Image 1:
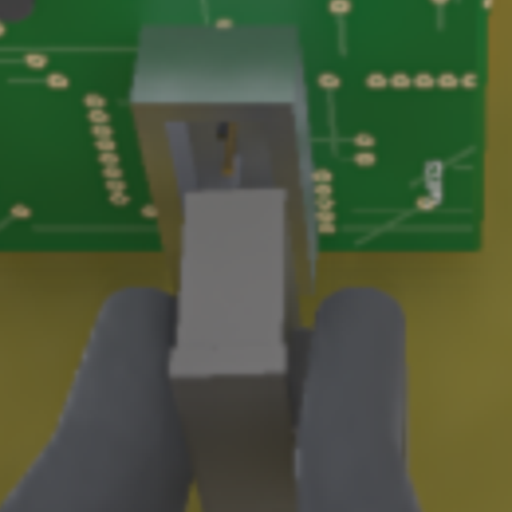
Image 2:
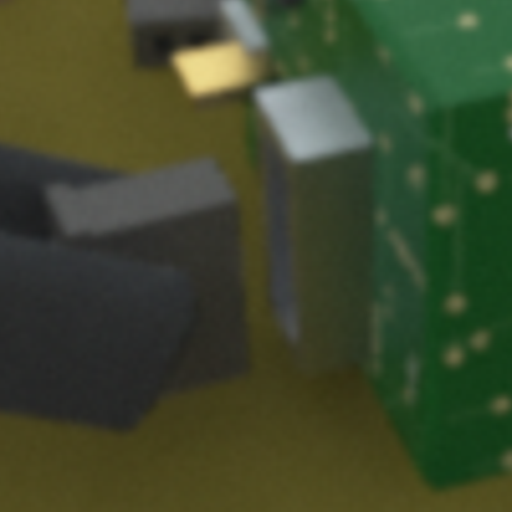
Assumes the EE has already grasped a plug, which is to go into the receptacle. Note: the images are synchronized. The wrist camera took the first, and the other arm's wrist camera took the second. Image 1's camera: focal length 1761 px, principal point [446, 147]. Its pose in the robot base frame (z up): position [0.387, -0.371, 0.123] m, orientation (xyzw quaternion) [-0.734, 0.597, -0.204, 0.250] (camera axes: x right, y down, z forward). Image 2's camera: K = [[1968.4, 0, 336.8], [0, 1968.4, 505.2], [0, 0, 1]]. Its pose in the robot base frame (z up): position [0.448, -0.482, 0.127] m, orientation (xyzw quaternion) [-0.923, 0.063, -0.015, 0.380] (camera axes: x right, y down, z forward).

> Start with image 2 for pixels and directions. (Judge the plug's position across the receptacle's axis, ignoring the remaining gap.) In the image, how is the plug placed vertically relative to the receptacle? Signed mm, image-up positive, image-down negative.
-1.7 mm
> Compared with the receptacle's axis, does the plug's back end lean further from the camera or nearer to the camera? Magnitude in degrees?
nearer, 2 deg
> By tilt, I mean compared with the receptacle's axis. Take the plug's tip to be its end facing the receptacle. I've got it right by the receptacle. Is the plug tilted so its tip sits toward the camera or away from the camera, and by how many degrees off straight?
Tip away from the camera, 2°
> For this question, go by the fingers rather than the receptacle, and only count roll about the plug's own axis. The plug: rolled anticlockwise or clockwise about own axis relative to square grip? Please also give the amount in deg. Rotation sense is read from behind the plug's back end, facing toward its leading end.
0 deg
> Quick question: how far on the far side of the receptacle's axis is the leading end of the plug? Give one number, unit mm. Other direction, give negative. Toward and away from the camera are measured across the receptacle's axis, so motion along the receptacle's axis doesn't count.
-0.8
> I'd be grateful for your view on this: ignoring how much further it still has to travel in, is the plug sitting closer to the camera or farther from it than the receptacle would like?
closer
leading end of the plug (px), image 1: [248, 268]
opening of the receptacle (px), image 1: [229, 206]
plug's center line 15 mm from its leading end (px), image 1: [242, 453]
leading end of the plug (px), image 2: [233, 268]
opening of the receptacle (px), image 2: [279, 237]
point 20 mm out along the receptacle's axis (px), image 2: [63, 286]
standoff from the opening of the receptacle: 4.9 mm
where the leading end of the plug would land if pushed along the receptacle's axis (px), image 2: [285, 256]
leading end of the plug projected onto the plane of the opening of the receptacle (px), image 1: [253, 213]
